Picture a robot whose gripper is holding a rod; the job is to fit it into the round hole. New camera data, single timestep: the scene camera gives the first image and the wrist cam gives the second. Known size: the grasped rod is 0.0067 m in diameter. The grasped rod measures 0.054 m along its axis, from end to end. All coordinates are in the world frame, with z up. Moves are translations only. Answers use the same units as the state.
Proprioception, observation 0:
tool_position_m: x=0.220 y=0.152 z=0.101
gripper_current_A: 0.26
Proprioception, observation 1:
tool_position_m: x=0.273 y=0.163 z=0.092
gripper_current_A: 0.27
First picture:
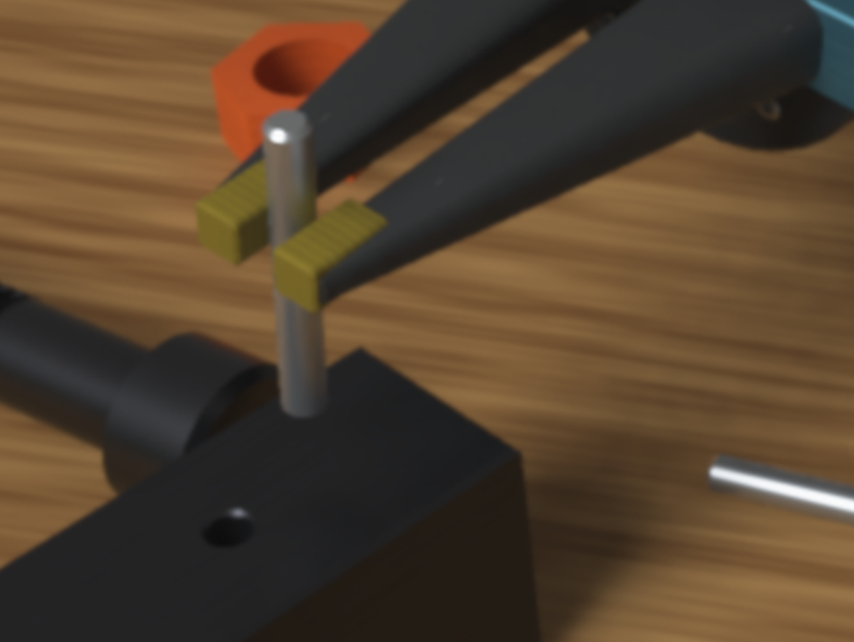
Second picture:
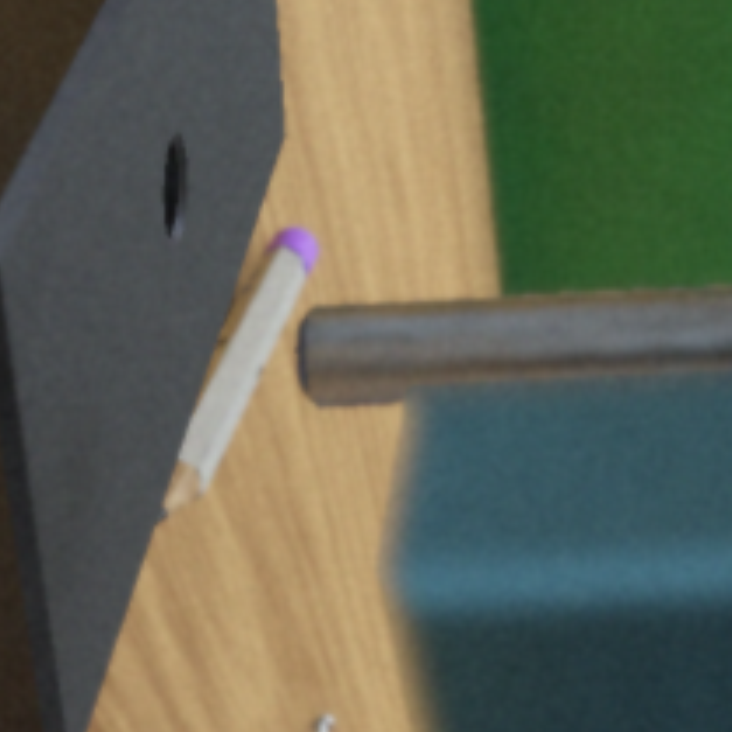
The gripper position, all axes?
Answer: x=0.273 y=0.163 z=0.092
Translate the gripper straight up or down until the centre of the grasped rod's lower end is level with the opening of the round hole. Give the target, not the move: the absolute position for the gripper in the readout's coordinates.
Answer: x=0.273 y=0.163 z=0.081
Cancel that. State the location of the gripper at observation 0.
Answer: x=0.220 y=0.152 z=0.101
